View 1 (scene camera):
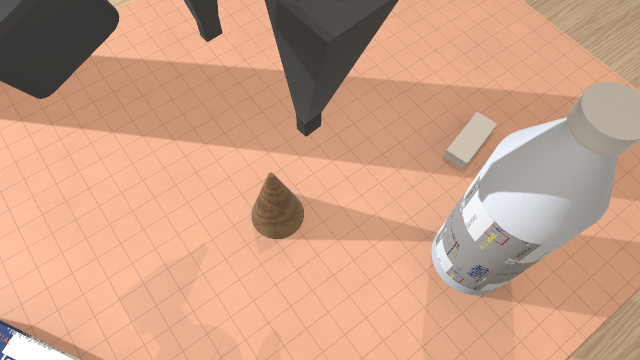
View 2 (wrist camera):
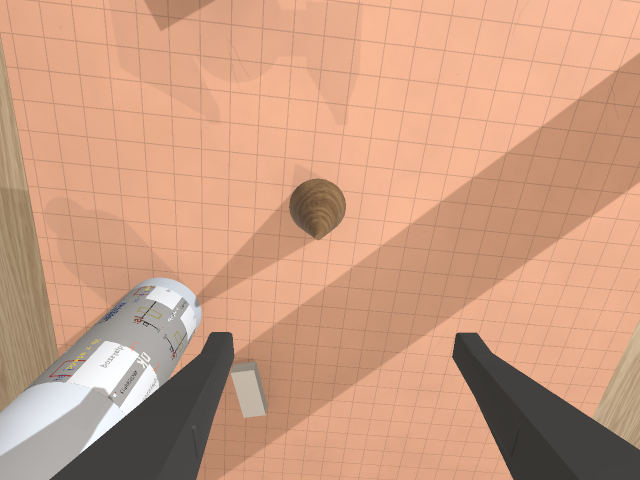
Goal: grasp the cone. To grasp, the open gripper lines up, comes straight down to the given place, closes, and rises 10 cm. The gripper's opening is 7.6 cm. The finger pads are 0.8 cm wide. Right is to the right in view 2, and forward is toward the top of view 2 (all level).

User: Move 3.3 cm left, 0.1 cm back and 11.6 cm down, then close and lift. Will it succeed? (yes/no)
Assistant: no
